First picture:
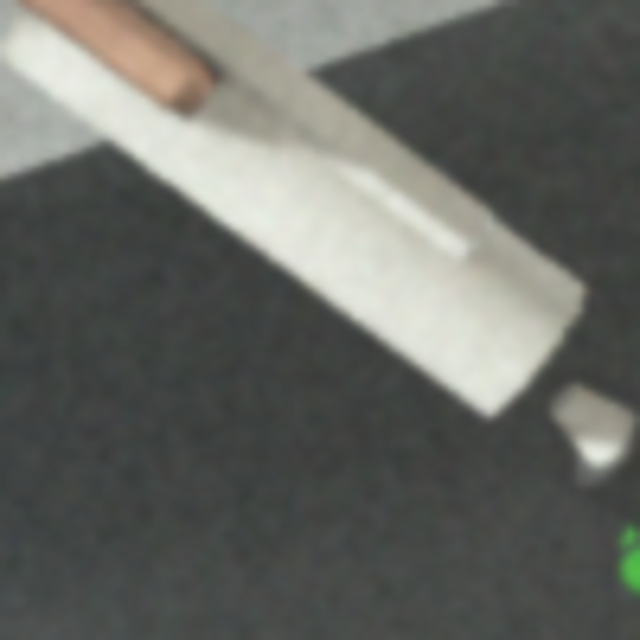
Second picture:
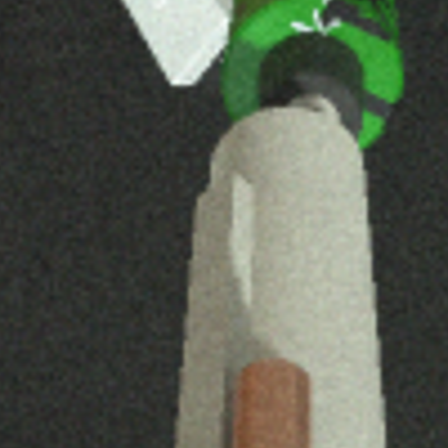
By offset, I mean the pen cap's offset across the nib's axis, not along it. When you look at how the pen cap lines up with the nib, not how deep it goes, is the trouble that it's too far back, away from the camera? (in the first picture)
No
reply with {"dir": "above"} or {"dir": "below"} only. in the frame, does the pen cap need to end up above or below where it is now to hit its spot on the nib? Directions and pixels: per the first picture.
{"dir": "below"}
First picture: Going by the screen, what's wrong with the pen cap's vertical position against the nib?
It's high
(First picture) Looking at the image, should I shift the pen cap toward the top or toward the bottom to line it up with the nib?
Shift it toward the bottom of the image.
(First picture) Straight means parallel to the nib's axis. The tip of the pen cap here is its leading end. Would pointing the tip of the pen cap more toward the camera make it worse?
Yes
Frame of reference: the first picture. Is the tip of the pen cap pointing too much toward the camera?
Yes
